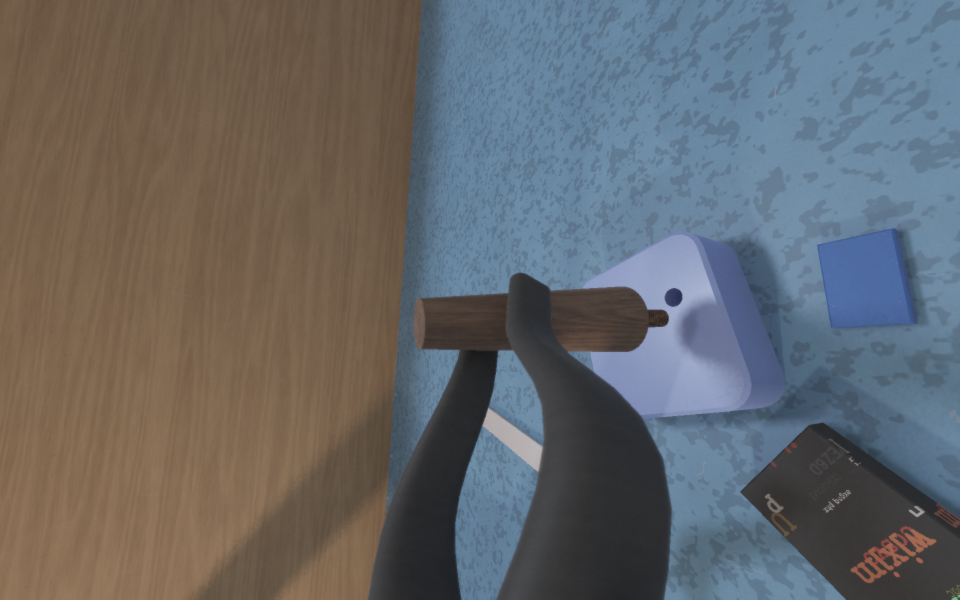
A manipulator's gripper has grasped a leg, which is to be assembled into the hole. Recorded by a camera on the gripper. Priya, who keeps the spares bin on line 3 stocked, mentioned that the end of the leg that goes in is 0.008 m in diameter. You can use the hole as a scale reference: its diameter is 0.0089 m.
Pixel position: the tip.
x=661, y=318
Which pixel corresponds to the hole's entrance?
x=673, y=297
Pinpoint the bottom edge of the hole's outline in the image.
x=671, y=306
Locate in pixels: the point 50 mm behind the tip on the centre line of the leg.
x=569, y=320
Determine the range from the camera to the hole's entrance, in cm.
18.6 cm
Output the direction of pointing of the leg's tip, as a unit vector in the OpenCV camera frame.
[0.92, 0.00, 0.38]
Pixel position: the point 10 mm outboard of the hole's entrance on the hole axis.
x=659, y=295
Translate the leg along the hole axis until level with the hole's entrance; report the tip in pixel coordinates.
x=677, y=319
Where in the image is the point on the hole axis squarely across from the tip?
x=657, y=295
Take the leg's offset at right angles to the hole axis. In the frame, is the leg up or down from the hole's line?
It's down from the line in the frame.
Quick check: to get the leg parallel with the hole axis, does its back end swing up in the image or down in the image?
up
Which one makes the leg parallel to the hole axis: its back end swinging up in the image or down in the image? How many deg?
up, 5°
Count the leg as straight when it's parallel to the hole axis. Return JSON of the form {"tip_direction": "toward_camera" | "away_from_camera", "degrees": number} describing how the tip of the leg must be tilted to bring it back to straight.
{"tip_direction": "away_from_camera", "degrees": 5}
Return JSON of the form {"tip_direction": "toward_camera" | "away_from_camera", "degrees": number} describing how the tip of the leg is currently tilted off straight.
{"tip_direction": "toward_camera", "degrees": 5}
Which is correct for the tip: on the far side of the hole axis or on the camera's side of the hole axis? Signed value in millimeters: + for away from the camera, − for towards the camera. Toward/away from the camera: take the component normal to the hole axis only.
-3.7
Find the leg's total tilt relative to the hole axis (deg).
7°
